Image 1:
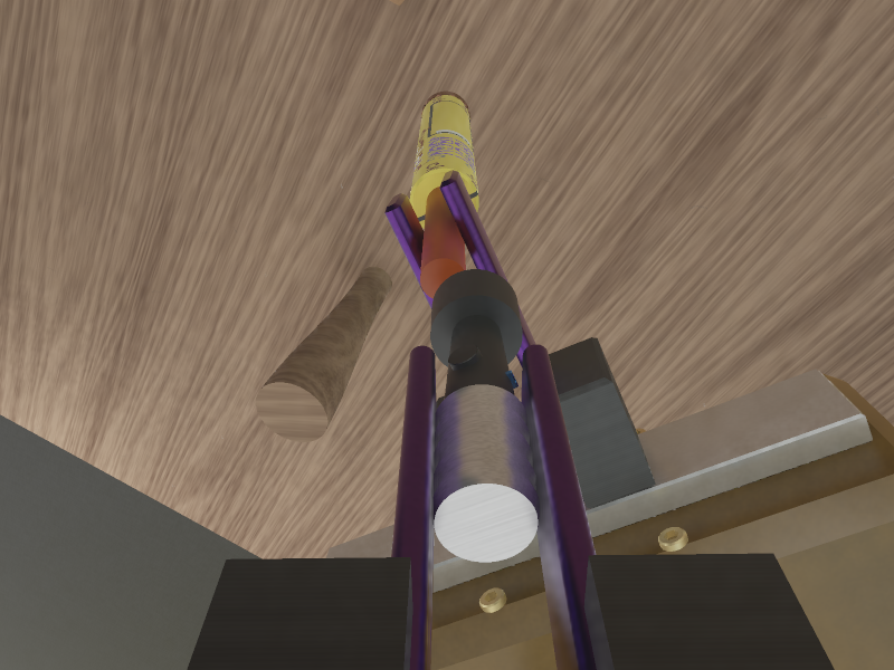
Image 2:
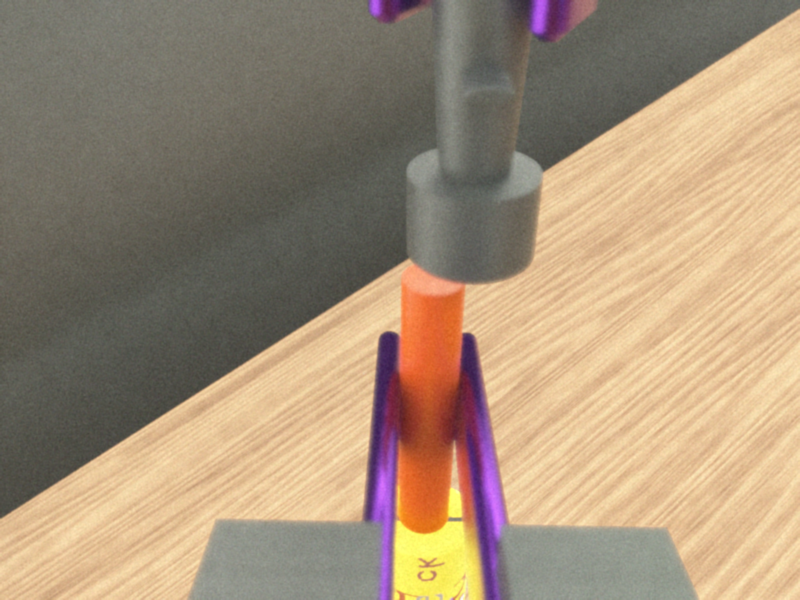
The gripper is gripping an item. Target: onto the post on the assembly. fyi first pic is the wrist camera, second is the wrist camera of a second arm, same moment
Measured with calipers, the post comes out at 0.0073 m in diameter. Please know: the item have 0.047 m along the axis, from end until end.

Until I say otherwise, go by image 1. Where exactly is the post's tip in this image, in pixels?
(443, 279)
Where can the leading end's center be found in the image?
(475, 307)
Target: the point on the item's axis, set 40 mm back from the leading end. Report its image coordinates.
(483, 477)
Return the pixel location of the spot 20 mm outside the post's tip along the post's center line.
(442, 338)
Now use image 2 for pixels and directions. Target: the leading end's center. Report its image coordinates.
(470, 251)
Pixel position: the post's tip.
(433, 277)
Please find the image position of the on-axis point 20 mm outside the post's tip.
(441, 101)
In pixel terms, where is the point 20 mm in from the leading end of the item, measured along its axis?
(480, 54)
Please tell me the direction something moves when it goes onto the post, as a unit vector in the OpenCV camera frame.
[-0.01, 0.84, 0.55]
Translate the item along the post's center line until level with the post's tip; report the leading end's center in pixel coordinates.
(466, 297)
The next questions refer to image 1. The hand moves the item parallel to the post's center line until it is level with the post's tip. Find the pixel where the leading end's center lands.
(473, 292)
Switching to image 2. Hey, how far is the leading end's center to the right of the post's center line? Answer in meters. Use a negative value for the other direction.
0.0038
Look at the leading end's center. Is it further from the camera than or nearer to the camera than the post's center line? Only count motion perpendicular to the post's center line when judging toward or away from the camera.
Nearer
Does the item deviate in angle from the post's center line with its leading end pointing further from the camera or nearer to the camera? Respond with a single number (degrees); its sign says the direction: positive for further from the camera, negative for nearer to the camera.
2
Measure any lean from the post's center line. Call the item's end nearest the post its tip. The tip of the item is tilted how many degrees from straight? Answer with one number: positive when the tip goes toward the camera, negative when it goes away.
-2°
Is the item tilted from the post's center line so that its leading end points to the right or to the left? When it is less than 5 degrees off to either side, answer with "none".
none
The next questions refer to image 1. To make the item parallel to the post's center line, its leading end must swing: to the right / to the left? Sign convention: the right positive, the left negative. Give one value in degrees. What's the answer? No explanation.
0
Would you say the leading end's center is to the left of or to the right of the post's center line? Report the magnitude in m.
Right, 0.0048 m
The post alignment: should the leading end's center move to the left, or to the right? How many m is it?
Left, 0.0048 m
